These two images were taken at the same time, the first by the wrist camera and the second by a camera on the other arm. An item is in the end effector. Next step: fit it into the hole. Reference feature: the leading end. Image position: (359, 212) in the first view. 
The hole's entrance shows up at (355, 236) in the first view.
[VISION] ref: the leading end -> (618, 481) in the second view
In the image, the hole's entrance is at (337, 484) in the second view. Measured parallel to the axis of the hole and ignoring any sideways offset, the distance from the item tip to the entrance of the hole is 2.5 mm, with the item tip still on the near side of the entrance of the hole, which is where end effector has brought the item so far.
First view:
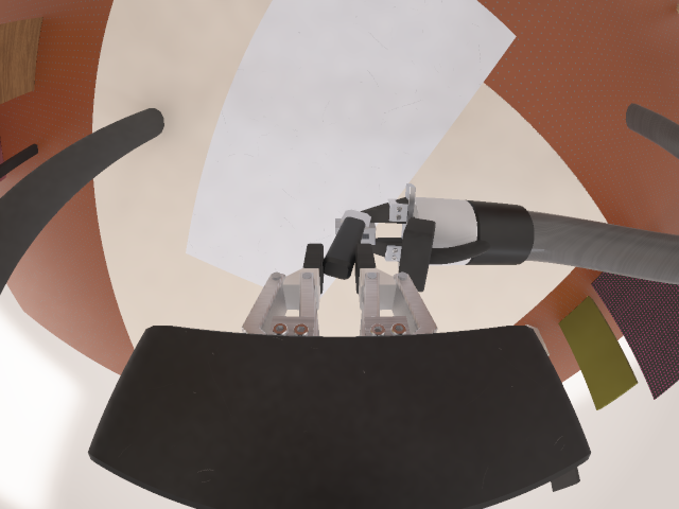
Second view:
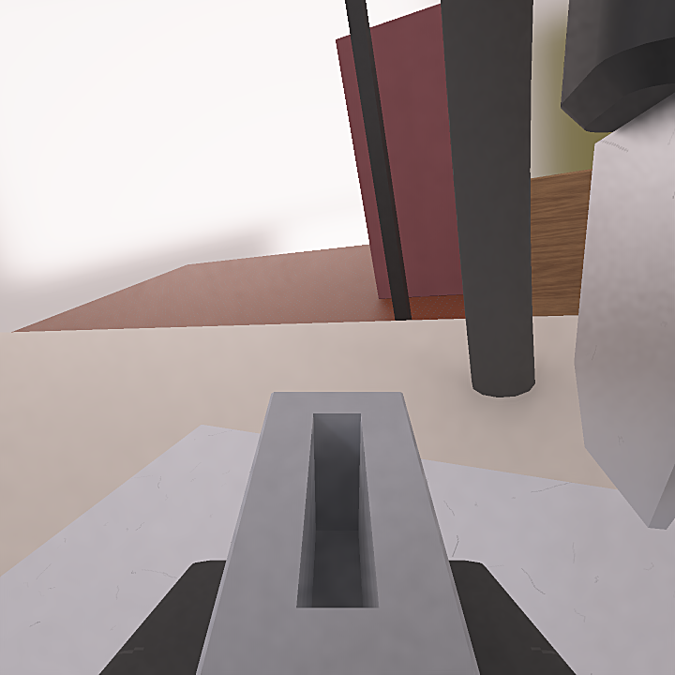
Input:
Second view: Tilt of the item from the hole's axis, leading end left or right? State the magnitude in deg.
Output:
right, 4°
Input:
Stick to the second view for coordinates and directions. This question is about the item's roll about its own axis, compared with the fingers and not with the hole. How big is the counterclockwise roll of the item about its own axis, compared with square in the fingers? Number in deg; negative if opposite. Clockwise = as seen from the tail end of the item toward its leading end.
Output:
-11
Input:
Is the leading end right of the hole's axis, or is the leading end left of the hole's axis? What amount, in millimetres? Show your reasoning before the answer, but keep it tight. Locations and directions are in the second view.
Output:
Leading end at (618, 481), hole at (337, 484)
Gap along the axis ≈ 2.5 mm
Pushed straight in, it lands at (612, 504)
Its miss has a component of 275.9 px right
Scale that way ≈ 11.47 px/mm
Offset = 275.9 / 11.47 = 24.1 mm
Final answer: right, 24.1 mm
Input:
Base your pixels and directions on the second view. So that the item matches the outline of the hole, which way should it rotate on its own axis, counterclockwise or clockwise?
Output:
counterclockwise
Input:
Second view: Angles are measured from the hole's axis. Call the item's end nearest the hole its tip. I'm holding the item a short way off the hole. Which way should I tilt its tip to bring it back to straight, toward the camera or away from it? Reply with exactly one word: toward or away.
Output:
away
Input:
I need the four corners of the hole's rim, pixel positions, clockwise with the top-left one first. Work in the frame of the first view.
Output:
(341, 233), (369, 233), (369, 239), (341, 239)
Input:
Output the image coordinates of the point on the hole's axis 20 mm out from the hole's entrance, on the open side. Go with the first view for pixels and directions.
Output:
(356, 246)
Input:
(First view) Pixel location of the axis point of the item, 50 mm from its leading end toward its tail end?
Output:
(350, 234)
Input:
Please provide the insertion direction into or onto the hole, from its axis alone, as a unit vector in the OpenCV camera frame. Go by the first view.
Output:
[0.00, -0.47, 0.88]
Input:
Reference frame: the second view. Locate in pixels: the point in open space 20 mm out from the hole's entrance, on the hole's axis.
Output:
(337, 278)
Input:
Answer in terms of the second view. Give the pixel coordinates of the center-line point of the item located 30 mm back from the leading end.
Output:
(662, 114)
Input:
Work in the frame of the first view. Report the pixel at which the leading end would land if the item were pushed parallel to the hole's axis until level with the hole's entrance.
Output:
(359, 211)
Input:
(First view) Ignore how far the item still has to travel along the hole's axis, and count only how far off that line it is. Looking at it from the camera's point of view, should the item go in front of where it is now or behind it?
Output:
behind
